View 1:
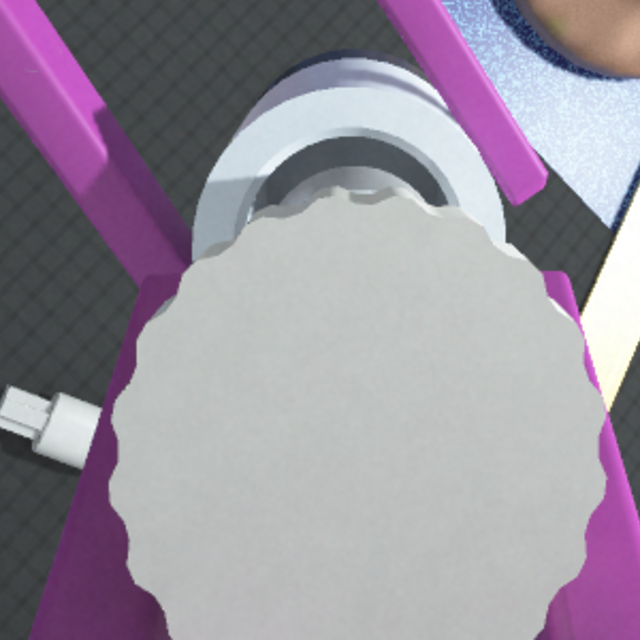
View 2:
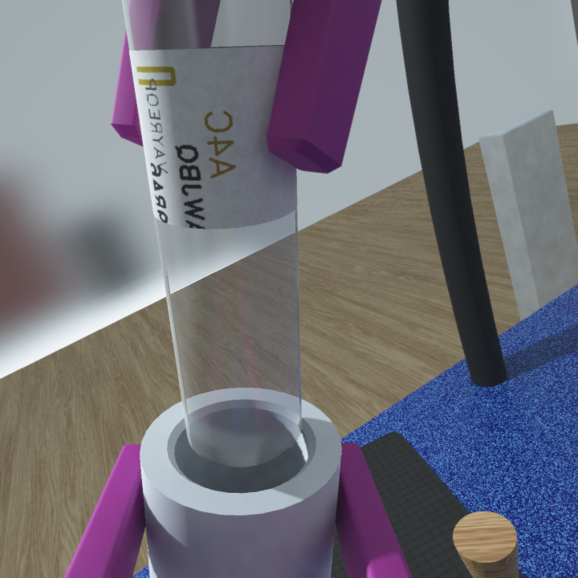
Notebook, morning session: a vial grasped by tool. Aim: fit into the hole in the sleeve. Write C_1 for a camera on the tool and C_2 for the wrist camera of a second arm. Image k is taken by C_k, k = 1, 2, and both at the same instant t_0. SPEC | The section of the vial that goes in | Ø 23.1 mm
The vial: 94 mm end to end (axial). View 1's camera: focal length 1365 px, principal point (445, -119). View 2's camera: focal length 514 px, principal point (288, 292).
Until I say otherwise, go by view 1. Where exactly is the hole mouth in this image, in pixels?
(350, 244)
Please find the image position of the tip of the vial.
(352, 259)
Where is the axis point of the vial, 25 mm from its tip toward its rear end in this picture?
(353, 286)
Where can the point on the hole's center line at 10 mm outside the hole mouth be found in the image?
(349, 263)
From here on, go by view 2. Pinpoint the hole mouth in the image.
(242, 440)
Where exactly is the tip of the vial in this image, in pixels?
(245, 428)
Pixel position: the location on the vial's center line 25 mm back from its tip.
(236, 320)
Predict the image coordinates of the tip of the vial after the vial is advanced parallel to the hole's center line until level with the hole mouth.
(245, 435)
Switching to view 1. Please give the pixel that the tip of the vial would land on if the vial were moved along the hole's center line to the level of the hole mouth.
(352, 255)
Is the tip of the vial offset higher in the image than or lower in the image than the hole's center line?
lower
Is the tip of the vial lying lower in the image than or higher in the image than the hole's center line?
lower
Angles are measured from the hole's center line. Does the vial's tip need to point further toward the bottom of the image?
No
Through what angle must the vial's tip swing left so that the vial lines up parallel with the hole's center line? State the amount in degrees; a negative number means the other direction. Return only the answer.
-1
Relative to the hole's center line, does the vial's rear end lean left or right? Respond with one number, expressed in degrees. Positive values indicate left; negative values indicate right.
-1
